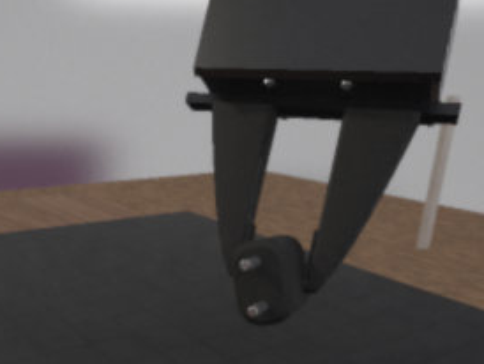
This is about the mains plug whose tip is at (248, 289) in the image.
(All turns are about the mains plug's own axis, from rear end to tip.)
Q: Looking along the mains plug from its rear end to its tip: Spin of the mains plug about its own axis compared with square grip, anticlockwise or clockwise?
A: Clockwise
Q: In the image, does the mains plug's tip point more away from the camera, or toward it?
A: Toward
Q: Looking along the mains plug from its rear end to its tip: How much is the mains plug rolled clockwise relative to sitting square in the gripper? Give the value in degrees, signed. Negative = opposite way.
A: 18
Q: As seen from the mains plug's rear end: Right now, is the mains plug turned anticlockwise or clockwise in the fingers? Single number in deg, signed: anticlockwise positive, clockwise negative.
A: -18
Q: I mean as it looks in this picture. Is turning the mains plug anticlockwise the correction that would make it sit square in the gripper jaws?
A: No
